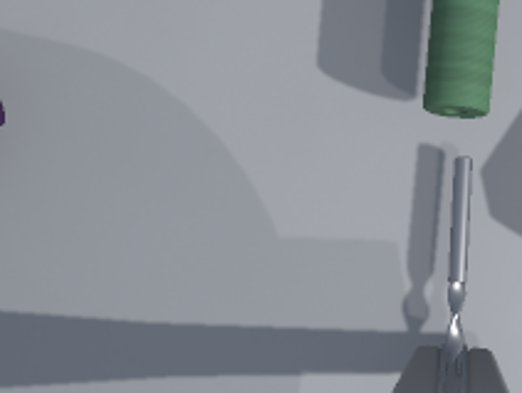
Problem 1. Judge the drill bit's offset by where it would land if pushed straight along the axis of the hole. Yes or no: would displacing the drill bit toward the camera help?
Yes
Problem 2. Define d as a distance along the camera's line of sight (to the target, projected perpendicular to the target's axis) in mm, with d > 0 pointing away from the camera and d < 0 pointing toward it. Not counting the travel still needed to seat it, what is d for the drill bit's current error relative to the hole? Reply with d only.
8.3
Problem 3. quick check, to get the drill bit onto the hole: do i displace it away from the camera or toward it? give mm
toward the camera, 8.3 mm
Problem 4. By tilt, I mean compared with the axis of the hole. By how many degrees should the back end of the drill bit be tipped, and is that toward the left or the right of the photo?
2.4°, toward the left.
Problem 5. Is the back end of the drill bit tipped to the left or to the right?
right
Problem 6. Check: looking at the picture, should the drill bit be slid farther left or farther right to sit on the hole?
Farther left
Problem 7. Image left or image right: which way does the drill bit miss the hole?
Image right
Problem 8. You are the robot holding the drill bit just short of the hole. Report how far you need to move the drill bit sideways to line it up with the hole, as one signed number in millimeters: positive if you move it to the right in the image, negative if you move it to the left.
-2.0 mm
